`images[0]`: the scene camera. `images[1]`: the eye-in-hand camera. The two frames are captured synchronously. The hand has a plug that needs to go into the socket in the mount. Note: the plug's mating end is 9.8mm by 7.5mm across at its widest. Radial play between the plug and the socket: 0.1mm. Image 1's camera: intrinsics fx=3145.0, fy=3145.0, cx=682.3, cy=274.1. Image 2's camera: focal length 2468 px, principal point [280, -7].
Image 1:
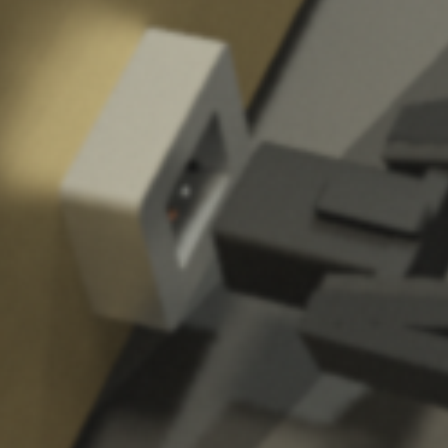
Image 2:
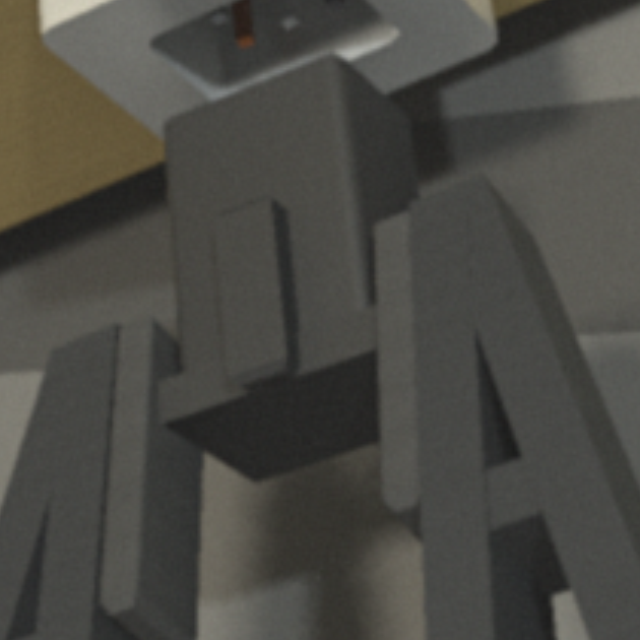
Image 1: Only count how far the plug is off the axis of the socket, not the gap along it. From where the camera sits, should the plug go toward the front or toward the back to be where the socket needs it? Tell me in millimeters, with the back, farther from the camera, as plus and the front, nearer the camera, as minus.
-0.7 mm
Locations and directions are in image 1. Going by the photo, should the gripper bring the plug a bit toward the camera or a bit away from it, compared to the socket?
A bit toward the camera, 0.7 mm.
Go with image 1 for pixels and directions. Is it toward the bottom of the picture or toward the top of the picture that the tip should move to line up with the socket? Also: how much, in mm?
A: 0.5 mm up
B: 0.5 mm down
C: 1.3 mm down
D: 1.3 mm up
D
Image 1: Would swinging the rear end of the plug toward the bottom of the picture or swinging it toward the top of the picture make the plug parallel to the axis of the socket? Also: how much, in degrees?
up, 2 deg
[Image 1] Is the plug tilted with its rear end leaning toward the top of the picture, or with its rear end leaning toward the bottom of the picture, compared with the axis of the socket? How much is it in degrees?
down, 2 deg
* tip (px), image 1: [242, 215]
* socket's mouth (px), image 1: [199, 187]
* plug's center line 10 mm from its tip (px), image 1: [364, 245]
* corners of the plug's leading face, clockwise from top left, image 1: [261, 135], [275, 199], [223, 294], [207, 231]
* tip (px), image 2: [286, 118]
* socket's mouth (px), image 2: [274, 39]
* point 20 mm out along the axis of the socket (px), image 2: [329, 416]
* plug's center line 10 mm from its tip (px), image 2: [306, 305]
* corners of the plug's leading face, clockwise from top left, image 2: [156, 118], [337, 46], [413, 117], [239, 184]
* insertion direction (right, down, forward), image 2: [-0.12, -0.80, 0.59]
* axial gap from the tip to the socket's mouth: 3.6 mm
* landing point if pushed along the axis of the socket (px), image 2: [277, 57]
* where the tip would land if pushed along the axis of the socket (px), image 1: [198, 205]
